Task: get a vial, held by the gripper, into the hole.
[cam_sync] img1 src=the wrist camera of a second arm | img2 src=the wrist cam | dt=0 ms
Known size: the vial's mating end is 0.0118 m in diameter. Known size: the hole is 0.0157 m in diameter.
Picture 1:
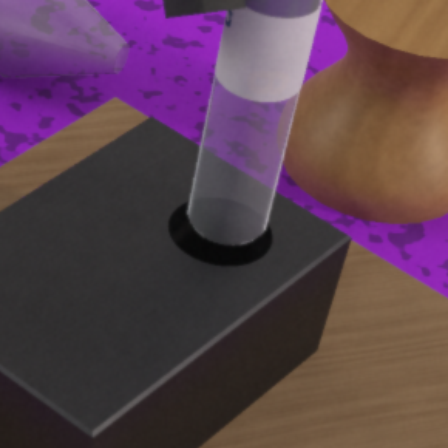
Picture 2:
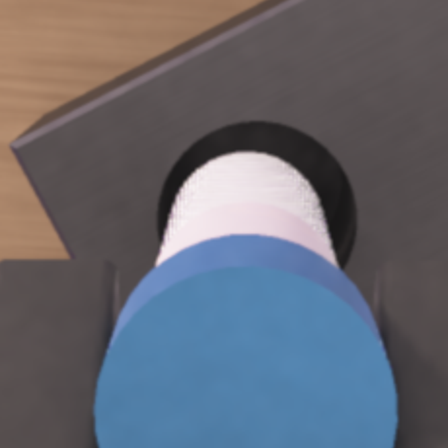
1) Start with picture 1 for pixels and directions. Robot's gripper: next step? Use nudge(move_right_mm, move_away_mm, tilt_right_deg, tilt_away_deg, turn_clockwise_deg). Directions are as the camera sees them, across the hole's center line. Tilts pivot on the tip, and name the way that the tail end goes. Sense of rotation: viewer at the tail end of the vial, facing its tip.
nudge(-0.5, -0.6, 0, 0, 0)
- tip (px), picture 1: [226, 221]
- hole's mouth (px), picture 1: [220, 231]
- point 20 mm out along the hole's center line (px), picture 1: [245, 119]
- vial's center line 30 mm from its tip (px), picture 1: [265, 45]
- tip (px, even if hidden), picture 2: [247, 227]
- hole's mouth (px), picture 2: [257, 221]
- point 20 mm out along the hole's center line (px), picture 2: [258, 270]
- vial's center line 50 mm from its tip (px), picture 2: [246, 406]
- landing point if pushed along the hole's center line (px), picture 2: [247, 223]
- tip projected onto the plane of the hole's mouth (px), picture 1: [224, 229]
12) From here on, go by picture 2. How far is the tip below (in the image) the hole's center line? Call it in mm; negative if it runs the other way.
+0.2
